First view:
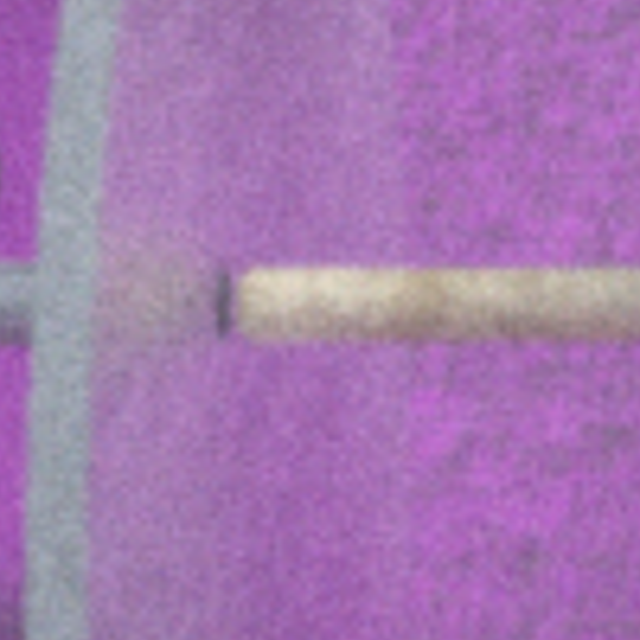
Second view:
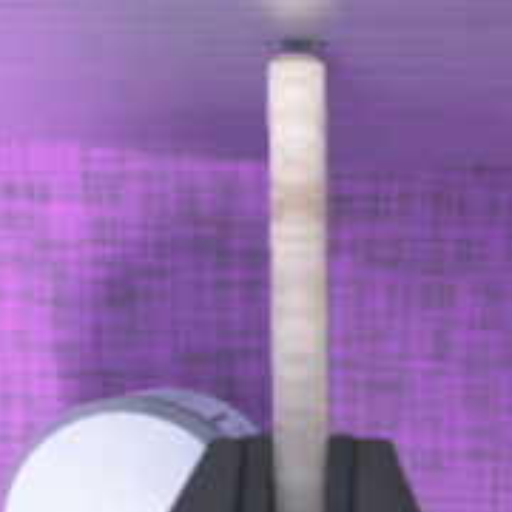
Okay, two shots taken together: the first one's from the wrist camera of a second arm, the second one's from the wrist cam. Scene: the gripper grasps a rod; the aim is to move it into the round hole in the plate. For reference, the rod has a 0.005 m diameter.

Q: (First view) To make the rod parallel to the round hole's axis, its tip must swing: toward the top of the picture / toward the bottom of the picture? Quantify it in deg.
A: 0.0°
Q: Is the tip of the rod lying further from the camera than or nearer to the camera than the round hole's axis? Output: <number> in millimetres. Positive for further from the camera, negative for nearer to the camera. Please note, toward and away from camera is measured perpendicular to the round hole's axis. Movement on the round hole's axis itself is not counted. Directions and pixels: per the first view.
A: 0.0
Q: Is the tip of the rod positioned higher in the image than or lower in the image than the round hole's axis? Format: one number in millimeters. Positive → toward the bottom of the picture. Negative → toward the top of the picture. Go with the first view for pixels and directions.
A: 0.0
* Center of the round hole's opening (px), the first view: [223, 304]
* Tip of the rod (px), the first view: [240, 304]
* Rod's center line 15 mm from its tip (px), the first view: [459, 304]
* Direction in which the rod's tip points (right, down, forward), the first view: [-1.00, 0.00, 0.07]
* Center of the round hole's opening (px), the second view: [296, 44]
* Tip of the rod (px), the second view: [296, 57]
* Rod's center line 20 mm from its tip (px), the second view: [298, 283]
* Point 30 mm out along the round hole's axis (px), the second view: [299, 380]
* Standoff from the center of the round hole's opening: 1.2 mm
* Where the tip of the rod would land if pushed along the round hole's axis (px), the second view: [296, 44]
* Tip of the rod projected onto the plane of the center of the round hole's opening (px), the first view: [223, 304]
